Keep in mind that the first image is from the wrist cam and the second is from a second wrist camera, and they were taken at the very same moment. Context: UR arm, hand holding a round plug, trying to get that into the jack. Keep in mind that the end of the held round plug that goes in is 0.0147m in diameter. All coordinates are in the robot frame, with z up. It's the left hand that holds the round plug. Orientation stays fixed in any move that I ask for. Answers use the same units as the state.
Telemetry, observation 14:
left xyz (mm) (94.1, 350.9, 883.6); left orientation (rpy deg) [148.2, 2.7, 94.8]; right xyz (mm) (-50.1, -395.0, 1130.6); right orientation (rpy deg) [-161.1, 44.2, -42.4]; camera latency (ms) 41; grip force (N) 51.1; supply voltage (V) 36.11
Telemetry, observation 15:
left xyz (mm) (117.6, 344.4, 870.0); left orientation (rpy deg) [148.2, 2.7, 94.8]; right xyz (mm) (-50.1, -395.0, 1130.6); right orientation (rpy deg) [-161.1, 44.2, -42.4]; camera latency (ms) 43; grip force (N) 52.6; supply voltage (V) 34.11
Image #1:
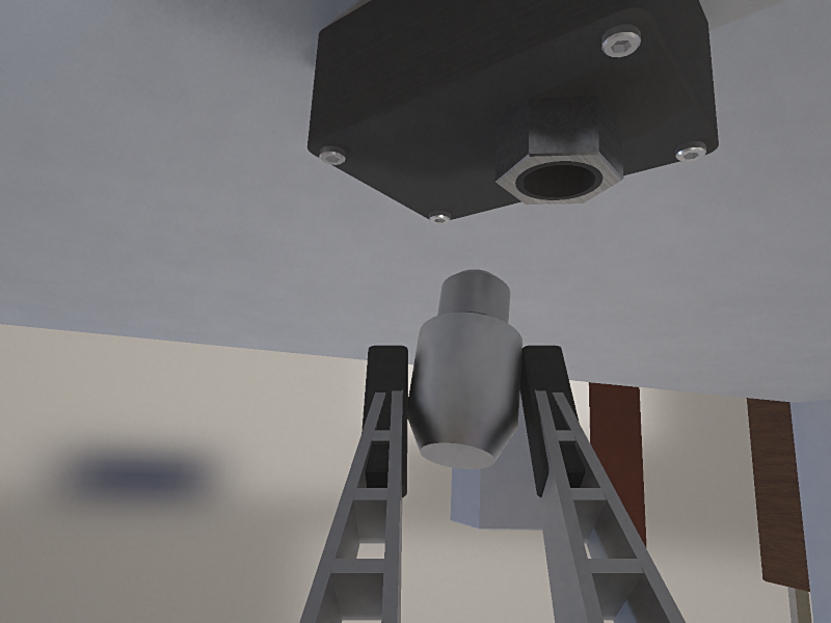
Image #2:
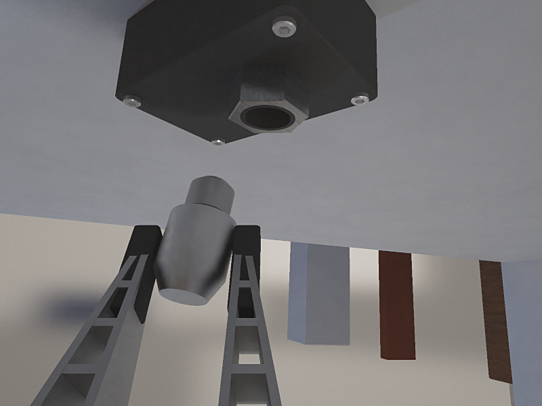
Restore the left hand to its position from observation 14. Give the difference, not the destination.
(-23.5, 6.5, 13.6)
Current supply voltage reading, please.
34.11 V
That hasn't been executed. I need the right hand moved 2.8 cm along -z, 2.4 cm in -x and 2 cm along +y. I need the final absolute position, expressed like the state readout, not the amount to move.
(-74.1, -375.0, 1102.6)
